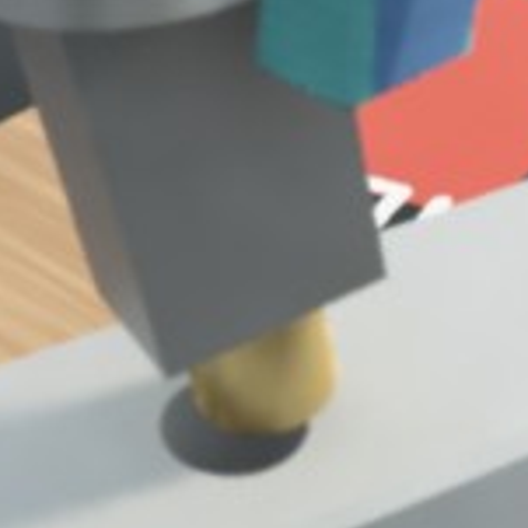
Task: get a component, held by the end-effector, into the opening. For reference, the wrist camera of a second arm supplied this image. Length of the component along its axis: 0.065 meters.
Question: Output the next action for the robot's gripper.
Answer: Swing the component's rear end 8.1° to the right and 2.1° toward the viewer, pivoting on its tip. Move the component 0.26 cm to the left and 0.27 cm toward the viewer. Then guide it straight in.
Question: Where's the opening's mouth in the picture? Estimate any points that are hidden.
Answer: (234, 423)
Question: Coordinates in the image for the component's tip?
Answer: (268, 387)
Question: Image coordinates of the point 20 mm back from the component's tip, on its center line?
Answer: (212, 171)
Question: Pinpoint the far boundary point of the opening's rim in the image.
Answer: (231, 371)
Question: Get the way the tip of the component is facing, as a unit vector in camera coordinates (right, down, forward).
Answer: [0.06, 0.66, 0.75]
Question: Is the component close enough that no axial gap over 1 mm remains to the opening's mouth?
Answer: Yes
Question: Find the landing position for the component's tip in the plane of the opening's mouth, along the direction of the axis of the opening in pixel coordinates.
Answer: (268, 396)
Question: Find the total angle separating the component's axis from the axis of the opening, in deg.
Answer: 8.4
